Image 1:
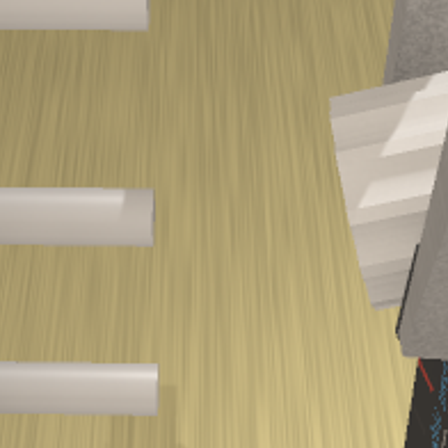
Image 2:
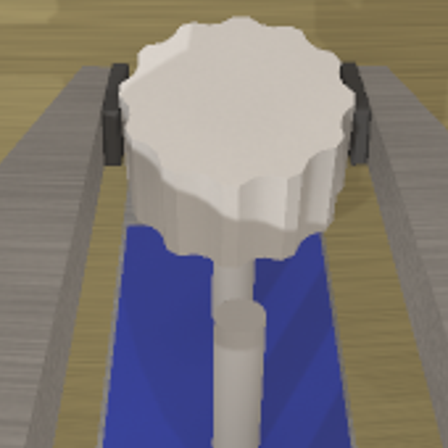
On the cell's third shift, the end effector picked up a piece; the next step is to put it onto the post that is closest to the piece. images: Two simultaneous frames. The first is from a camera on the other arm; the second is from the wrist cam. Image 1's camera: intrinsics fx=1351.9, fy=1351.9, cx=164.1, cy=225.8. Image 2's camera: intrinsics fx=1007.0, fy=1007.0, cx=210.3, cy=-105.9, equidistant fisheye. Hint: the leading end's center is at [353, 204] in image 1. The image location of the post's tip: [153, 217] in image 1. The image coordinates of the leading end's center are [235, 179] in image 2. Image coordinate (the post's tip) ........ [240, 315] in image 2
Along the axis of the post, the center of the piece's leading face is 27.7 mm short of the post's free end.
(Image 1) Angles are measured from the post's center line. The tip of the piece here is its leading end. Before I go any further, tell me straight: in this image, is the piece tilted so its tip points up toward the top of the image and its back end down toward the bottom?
No

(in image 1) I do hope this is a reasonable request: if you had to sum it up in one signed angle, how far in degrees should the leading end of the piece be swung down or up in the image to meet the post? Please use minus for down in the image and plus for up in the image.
+12°

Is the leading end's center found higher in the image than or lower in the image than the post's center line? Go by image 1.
higher

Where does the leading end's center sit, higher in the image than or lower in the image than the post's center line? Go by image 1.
higher

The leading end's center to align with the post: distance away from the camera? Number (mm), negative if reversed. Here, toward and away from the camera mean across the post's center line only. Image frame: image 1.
0.1

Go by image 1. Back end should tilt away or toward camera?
away

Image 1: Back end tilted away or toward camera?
toward
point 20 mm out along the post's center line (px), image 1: [297, 219]
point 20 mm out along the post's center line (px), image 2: [243, 215]
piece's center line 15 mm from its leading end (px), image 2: [236, 107]
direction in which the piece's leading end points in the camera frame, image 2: [0.00, 0.82, 0.57]
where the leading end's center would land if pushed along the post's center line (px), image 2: [231, 322]
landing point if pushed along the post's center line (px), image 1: [153, 202]
